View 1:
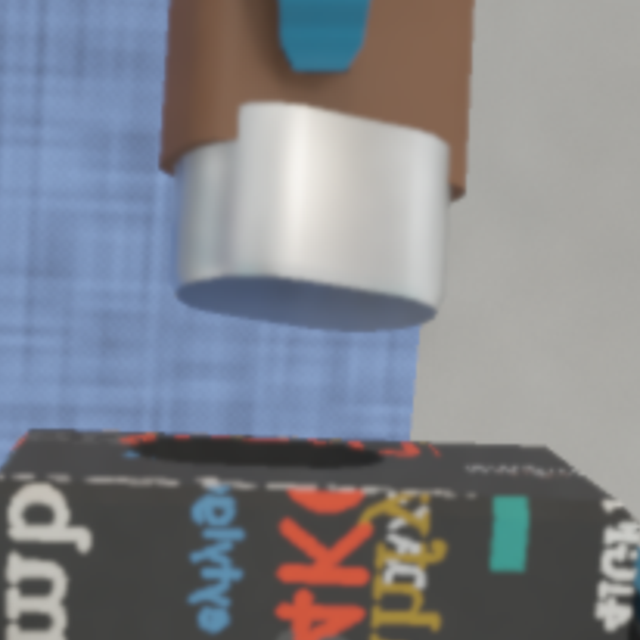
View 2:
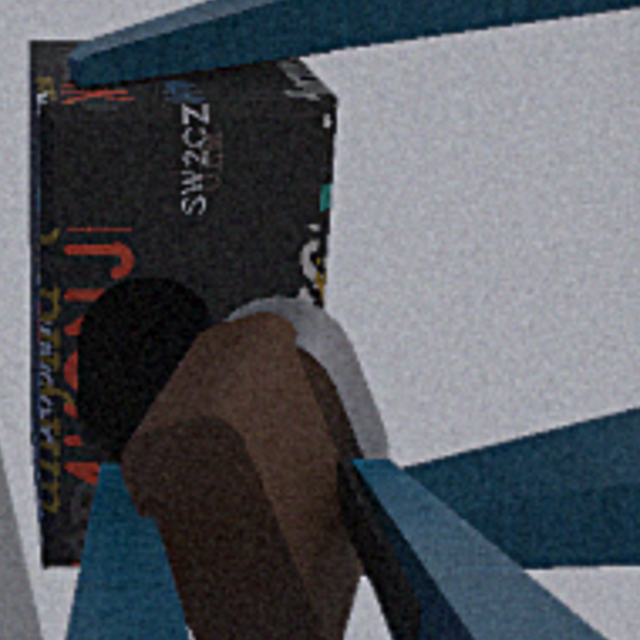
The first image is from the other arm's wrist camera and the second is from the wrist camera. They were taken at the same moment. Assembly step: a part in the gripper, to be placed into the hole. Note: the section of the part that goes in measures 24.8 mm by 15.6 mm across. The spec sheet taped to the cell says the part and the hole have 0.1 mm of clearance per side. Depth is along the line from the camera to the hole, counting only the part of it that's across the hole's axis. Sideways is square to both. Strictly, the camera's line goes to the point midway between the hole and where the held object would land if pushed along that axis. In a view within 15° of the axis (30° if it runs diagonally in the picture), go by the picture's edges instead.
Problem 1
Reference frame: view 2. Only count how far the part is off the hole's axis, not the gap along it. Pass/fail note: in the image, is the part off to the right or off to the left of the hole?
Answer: Off to the right
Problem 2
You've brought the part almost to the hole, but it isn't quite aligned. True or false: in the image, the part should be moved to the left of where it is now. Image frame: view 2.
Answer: True
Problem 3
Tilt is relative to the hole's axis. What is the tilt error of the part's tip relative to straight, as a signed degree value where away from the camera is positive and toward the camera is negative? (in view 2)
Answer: +8°
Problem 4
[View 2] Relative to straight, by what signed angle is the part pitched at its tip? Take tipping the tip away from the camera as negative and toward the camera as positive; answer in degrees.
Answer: -8°
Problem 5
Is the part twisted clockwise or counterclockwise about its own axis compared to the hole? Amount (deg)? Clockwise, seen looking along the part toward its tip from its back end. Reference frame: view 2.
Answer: counterclockwise, 24 degrees
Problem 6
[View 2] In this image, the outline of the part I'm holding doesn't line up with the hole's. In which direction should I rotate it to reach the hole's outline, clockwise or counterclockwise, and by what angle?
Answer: Clockwise, 24°.
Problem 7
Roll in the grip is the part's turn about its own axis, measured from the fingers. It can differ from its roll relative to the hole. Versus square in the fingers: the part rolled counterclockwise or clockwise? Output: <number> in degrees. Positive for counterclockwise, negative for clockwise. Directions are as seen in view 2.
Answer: 24
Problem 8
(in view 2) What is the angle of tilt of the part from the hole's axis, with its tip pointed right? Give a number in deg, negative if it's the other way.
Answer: 17
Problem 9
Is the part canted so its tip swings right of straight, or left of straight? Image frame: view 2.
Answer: Right
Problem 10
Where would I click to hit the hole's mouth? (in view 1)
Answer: [254, 452]
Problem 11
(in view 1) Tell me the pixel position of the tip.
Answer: [305, 305]
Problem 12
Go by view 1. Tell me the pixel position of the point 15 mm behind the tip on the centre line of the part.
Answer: [315, 136]
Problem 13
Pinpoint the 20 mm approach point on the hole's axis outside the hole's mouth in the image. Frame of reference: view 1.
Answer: [266, 244]
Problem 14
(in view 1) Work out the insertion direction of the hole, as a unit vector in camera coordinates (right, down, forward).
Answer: [-0.02, 0.97, 0.23]
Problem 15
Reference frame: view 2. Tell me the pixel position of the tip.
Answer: [299, 404]
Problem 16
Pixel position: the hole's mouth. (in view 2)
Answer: [146, 381]
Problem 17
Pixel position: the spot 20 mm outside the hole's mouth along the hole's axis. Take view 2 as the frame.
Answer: [164, 451]
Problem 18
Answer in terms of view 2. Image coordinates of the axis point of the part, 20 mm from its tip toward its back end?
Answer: [267, 476]
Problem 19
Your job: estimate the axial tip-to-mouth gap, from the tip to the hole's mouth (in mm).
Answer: 15.5 mm
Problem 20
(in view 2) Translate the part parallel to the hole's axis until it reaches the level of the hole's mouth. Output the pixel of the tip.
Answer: [274, 353]
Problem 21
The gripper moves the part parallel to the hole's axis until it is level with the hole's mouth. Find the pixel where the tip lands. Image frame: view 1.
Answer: [295, 480]
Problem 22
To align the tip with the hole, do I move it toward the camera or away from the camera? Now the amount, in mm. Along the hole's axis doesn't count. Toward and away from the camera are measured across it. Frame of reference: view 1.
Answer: away, 14.3 mm
